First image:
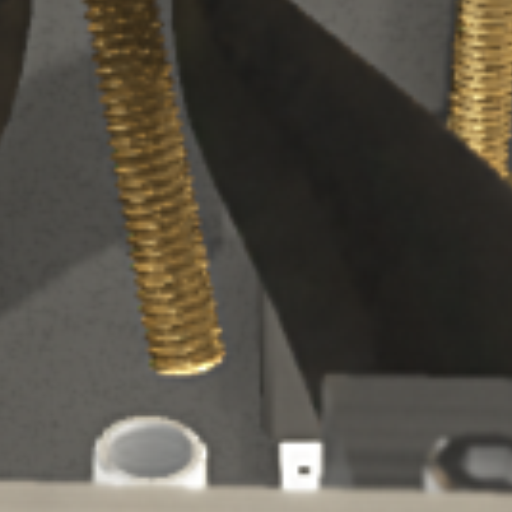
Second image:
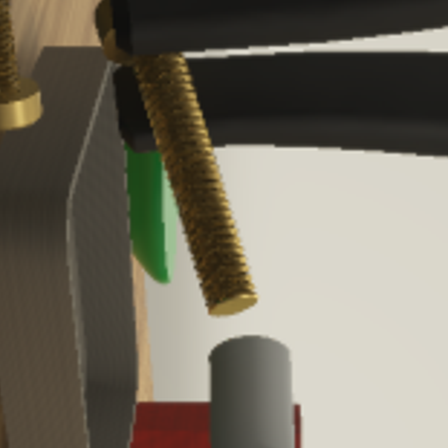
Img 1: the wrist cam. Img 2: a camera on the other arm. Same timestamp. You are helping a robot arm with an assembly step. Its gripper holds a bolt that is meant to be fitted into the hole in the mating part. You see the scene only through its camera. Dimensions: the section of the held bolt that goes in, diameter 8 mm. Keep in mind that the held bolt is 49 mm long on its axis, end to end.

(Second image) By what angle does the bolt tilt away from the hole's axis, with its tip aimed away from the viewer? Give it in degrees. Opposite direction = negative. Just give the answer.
14
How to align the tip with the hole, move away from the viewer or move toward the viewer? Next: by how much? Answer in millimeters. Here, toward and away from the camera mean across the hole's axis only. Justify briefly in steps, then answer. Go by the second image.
The second image: tip at [233, 307], hole at [249, 354]
The first image: tip at [187, 361], hole at [149, 449]
Let g be the gap along the axis, d the offset away from the second image's camera, and s the offset to the right in the second image
s ≈ -2.0 mm
In the second image it looks 6.8 mm out along the axis: 0.88 g - 0.48 d = 6.8
In the first image it looks 3.5 mm across the axis (right is positive): 1.0 d - 0.04 s = 3.5
Solving: g = 9.6 mm, d = 3.4 mm
=> toward, 3.4 mm
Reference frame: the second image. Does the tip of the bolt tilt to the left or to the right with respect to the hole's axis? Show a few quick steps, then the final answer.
Tip at [233, 307]
30 mm back along its center line: [176, 119]
If it were straight, that would be at [229, 137]
The difference has a component of 51.0 px to the left
At about 6.62 px/mm, that's 51.0 / 6.62 = 7.7 mm
Its back end leans asin(7.7 / 30) = 15° that way, so its tip points to the right
=> right
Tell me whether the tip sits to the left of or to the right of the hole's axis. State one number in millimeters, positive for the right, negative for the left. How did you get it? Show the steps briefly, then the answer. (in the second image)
Tip at [233, 307], hole at [249, 354]
Gap along the axis ≈ 9.6 mm
Pushed straight in, it lands at [235, 366]
Its miss has a component of 14.6 px to the left
Scale that way ≈ 7.1 px/mm
Offset = 14.6 / 7.1 = 2.1 mm
=> -2.1
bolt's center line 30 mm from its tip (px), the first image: [133, 73]
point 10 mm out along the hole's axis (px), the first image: [152, 367]
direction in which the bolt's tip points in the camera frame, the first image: [0.18, 0.98, 0.08]
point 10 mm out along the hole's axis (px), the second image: [247, 292]
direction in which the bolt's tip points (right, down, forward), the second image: [0.28, 0.95, -0.12]
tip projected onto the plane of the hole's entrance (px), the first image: [184, 438]
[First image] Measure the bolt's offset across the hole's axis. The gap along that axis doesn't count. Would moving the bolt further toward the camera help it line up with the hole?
Yes
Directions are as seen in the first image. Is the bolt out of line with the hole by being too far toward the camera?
No
